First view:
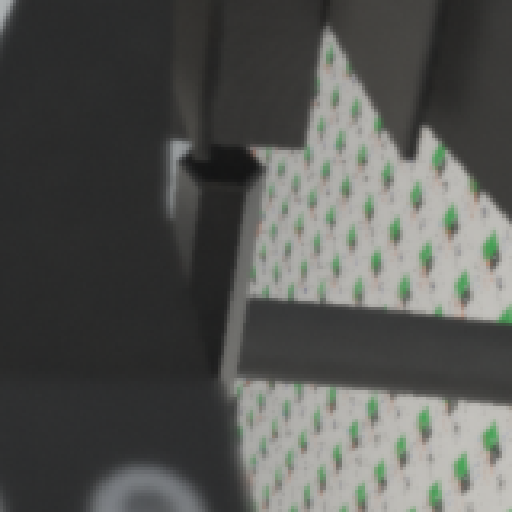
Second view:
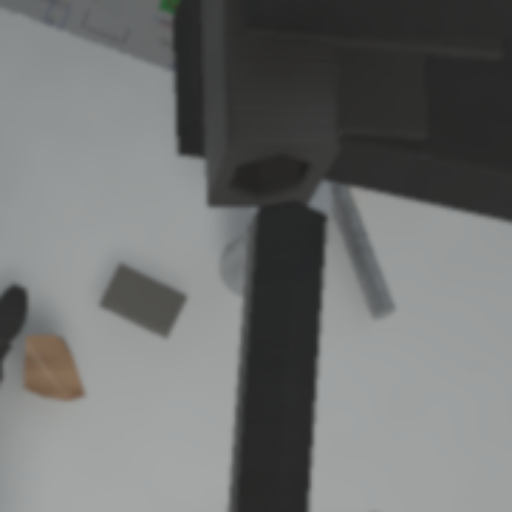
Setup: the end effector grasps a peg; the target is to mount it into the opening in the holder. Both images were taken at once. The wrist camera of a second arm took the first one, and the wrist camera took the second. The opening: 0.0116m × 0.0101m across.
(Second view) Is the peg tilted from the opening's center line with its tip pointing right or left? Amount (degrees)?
5 degrees right
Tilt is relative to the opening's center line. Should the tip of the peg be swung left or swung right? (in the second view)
It should be swung left.
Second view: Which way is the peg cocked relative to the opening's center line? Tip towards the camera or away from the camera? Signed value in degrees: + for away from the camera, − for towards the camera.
1
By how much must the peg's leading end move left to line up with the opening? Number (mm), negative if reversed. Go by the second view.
2.1
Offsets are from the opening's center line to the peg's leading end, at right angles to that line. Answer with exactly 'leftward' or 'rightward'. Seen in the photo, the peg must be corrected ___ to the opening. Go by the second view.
leftward
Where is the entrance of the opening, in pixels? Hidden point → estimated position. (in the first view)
[231, 110]
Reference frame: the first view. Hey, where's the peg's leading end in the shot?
[222, 160]
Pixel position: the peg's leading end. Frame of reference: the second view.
[287, 217]
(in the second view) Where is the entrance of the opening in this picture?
[270, 177]
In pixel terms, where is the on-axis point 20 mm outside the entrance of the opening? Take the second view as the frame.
[274, 315]
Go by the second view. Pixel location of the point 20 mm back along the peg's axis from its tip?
[278, 357]
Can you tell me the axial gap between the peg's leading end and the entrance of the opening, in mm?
6.2
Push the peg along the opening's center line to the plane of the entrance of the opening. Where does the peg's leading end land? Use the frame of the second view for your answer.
[285, 175]
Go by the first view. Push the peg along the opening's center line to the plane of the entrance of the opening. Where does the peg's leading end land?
[227, 119]
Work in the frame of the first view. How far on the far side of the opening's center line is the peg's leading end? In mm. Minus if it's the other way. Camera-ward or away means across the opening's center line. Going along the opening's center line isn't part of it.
-2.1
